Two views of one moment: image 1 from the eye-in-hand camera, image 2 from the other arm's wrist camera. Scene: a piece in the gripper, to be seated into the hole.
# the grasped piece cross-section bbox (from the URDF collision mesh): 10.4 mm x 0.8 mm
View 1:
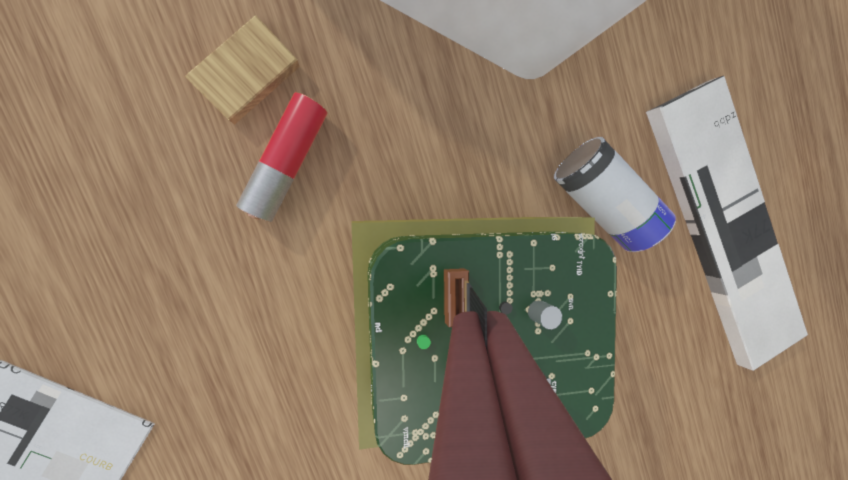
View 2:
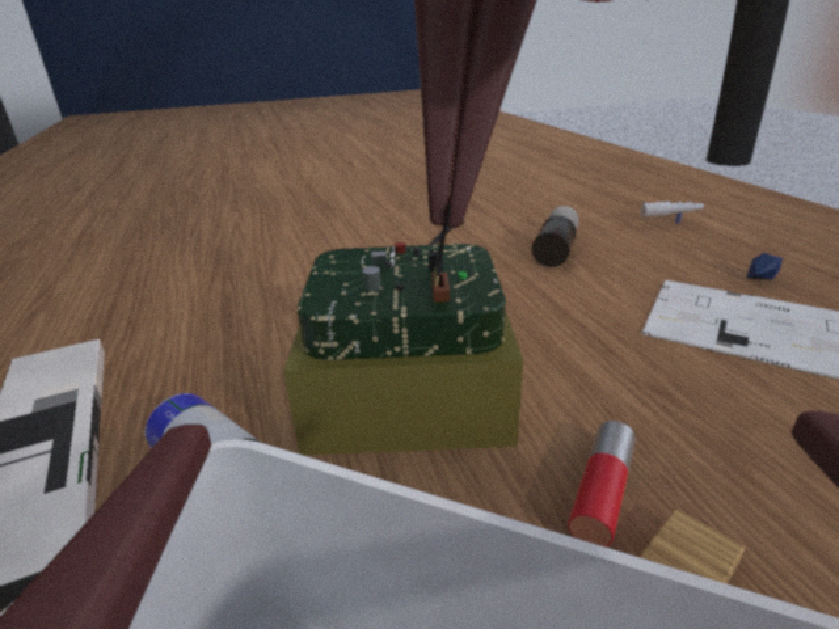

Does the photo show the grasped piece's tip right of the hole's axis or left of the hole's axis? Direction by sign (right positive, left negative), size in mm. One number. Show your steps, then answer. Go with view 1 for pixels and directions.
Tip at (466, 298), hole at (459, 299)
Gap along the axis ≈ 0.2 mm
Pushed straight in, it lands at (465, 298)
Its miss has a component of 6.5 px right
Scale that way ≈ 3.44 px/mm
Offset = 6.5 / 3.44 = 1.9 mm
=> 1.9

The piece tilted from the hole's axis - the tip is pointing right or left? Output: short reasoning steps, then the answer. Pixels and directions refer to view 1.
Tip at (466, 298)
30 mm back along its center line: (485, 334)
If it were straight, that would be at (512, 332)
The difference has a component of 25.8 px left
At about 4.76 px/mm, that's 25.8 / 4.76 = 5.4 mm
Its back end leans asin(5.4 / 30) = 10° that way, so its tip points right
=> right

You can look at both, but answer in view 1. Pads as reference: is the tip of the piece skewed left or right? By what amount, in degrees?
0°
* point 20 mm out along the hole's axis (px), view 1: (484, 319)
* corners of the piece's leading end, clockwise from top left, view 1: (464, 280), (467, 280), (467, 316), (464, 317)
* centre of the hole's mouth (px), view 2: (440, 280)
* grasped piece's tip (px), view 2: (435, 280)
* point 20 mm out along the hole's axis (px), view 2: (439, 230)
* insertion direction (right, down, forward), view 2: [0.03, 0.87, 0.48]
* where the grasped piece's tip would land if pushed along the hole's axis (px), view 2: (435, 280)
